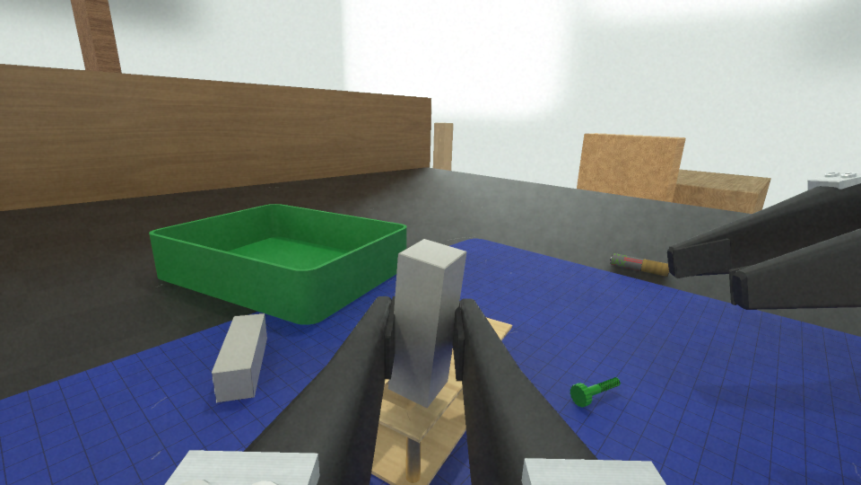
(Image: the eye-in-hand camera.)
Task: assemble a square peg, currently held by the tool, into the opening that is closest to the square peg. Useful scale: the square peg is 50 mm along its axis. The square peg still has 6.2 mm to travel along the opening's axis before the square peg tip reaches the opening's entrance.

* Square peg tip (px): [418, 385]
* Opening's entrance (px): [403, 390]
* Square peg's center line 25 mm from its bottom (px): [425, 324]
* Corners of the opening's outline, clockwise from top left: [373, 394], [398, 372], [432, 386], [409, 411]
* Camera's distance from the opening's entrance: 15.4 cm
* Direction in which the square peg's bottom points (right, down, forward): [-0.10, 0.92, 0.38]
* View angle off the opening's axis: 52°
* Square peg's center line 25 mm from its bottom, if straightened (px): [420, 320]
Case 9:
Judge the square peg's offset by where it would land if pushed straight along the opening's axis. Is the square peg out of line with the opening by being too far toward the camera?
Yes
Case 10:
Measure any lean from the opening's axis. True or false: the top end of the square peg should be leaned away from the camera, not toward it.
True
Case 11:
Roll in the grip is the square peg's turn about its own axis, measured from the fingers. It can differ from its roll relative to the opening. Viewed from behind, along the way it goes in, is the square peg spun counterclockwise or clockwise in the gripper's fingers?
clockwise
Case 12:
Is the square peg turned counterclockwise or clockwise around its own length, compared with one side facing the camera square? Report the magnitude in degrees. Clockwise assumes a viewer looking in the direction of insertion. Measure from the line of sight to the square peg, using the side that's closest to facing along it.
26° clockwise
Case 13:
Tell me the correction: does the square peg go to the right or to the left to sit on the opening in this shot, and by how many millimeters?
To the left, 5.3 millimeters
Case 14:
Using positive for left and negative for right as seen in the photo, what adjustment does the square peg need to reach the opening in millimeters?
+5.3 mm
